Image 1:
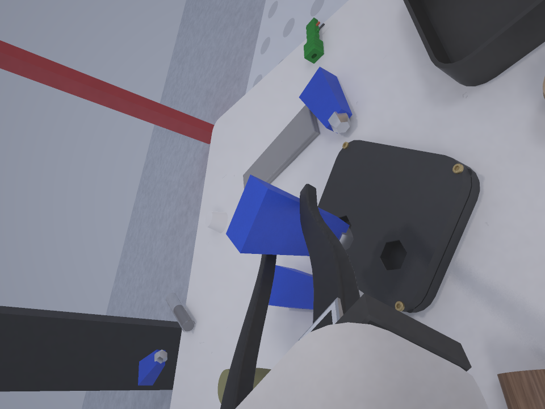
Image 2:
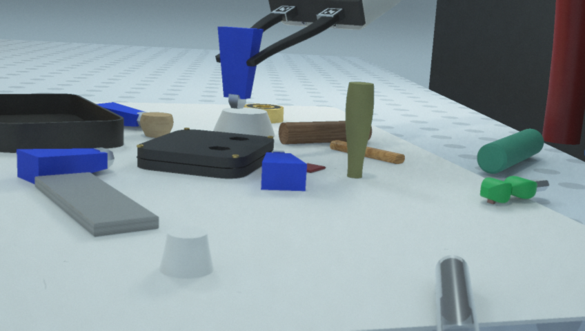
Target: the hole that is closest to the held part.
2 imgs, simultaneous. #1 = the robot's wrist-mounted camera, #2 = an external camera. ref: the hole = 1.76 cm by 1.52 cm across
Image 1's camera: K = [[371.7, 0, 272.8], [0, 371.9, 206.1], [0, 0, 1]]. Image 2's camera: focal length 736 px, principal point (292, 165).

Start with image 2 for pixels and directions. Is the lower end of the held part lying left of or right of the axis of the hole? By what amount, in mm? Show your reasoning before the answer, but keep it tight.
Tip at (236, 108), hole at (239, 138)
Gap along the axis ≈ 26.0 mm
Pushed straight in, it lands at (235, 140)
Its miss has a component of 3.9 px left
Scale that way ≈ 1.26 px/mm
Offset = 3.9 / 1.26 = 3.1 mm
So: left, 3.1 mm

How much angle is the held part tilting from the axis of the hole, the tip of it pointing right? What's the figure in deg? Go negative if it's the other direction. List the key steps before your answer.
Tip at (236, 108)
50 mm back along its center line: (239, 43)
If it were straight, that would be at (239, 43)
The difference has a component of 0.8 px right
At about 1.3 px/mm, that's 0.8 / 1.3 = 0.6 mm
Its back end leans asin(0.6 / 50) = 1° that way, so its tip points left
So: -1

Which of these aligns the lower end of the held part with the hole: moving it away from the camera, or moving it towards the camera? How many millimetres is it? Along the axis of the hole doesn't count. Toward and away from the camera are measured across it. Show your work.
Image 2: tip at (236, 108), hole at (239, 138)
Image 1: tip at (346, 239), hole at (392, 255)
Let g be the gap along the axis, d the offset away from image 2's camera, and s the offset to the right in image 2
s ≈ -3.1 mm
In image 2 it looks 23.9 mm out along the axis: 0.98 g + 0.18 d = 23.9
In image 1 it looks 24.0 mm out along the axis: 0.64 g - 0.76 d - 0.11 s = 24.0
Solving: g = 26.1 mm, d = -9.2 mm
So: away, 9.2 mm

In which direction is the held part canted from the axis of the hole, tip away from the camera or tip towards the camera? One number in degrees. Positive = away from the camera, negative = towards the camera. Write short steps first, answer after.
If it were straight, the held part would be seen about 82° from end-on
It's seen about 83° from end-on
Its back end leans 83 - 82 = 1° away from the camera, so its tip points towards the camera
So: -1
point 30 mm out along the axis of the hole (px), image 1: (352, 244)
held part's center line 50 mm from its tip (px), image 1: (268, 218)
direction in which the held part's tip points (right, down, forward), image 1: [0.81, 0.23, 0.53]
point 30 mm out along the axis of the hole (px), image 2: (240, 101)
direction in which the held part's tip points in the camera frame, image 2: [-0.06, 0.98, 0.19]
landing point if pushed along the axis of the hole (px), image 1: (380, 248)

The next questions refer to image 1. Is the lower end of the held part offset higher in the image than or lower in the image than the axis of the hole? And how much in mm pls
higher, 1.7 mm

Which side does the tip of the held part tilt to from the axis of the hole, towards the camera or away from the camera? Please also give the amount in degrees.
away, 1°

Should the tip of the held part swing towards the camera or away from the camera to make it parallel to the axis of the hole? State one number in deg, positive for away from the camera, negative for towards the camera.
-1
